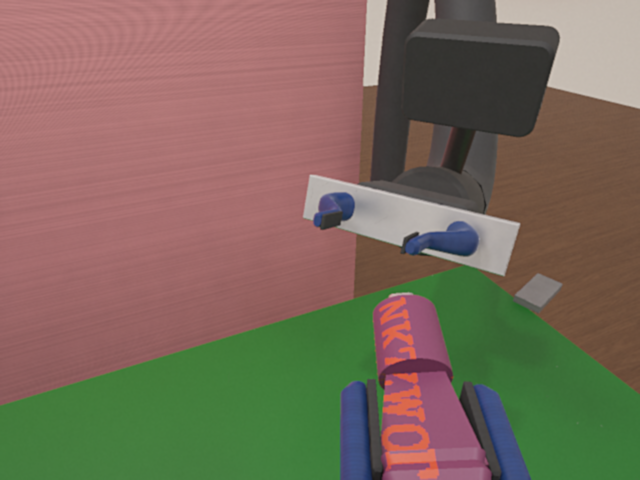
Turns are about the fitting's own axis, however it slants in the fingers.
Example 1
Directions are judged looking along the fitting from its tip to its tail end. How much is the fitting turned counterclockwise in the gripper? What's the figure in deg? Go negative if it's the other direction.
-8
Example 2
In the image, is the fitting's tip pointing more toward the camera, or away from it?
Away
